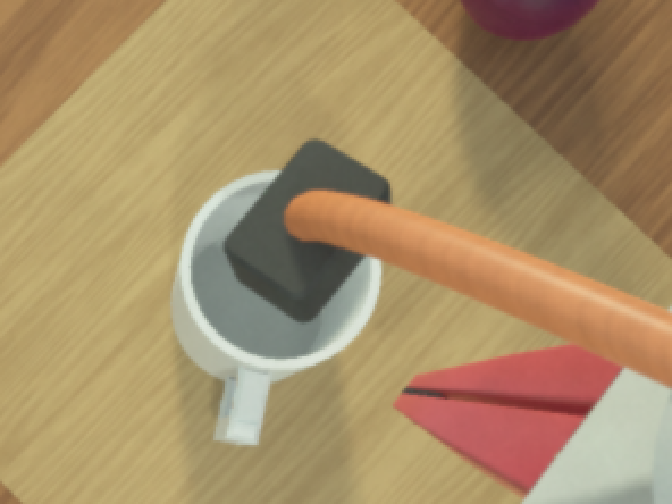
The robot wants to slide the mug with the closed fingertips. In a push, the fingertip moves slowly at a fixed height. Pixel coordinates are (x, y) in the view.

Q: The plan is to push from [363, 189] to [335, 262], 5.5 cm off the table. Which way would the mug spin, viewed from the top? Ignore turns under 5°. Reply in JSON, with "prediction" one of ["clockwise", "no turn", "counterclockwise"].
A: {"prediction": "clockwise"}
